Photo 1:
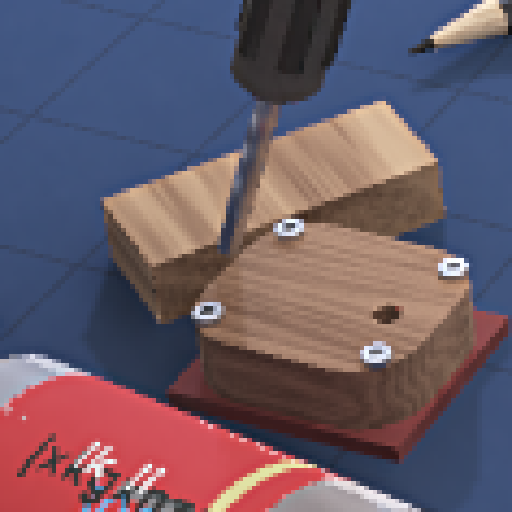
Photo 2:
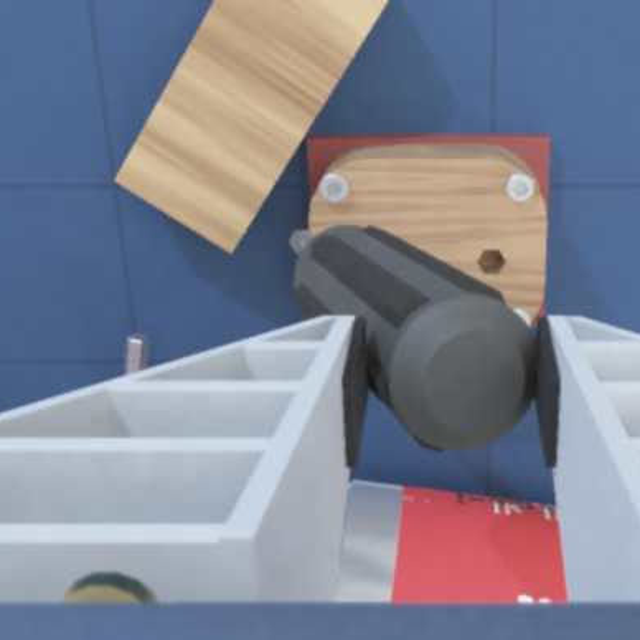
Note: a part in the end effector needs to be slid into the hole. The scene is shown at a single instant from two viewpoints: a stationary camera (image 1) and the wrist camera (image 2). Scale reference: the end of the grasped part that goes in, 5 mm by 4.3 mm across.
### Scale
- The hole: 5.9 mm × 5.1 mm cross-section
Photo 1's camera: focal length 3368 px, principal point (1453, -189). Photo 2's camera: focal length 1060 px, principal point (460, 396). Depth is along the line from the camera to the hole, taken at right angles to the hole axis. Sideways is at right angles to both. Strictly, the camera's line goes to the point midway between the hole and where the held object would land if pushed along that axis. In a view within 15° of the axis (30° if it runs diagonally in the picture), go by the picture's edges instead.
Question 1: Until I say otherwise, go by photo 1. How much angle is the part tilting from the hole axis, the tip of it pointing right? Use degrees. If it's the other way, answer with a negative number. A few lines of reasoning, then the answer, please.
Tip at (227, 249)
50 mm back along its center line: (284, 46)
If it were straight, that would be at (193, 36)
The difference has a component of 89.5 px right
At about 5.63 px/mm, that's 89.5 / 5.63 = 15.9 mm
Its back end leans asin(15.9 / 50) = 19° that way, so its tip points left
So: -19
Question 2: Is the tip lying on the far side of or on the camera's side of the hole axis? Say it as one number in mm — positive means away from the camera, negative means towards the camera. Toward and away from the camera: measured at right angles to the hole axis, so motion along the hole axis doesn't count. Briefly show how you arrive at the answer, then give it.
Photo 1: tip at (227, 249), hole at (386, 314)
Photo 2: tip at (301, 241), hole at (491, 262)
Let g be the gap along the axis, d the offset away from photo 1's camera, and s the offset to the right in photo 1
s ≈ -27.0 mm
In photo 1 it looks 17.5 mm out along the axis: 0.79 g + 0.61 d + 0.02 s = 17.5
In photo 2 it looks -8.6 mm out along the axis: 0.3 g - 0.82 d - 0.48 s = -8.6
Solving: g = 2.0 mm, d = 27.0 mm
So: 27.0
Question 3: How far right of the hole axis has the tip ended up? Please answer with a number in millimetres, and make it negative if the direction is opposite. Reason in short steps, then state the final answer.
Tip at (227, 249), hole at (386, 314)
Gap along the axis ≈ 1.9 mm
Pushed straight in, it lands at (229, 256)
Its miss has a component of 147.3 px left
Scale that way ≈ 5.46 px/mm
Offset = 147.3 / 5.46 = 27.0 mm
So: -27.0
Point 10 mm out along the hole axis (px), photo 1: (381, 272)
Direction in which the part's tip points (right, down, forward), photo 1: [-0.37, 0.82, 0.43]
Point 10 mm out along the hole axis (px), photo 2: (493, 278)
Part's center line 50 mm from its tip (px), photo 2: (356, 285)
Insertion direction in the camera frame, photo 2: [-0.01, -0.41, 0.91]
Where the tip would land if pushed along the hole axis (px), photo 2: (302, 238)
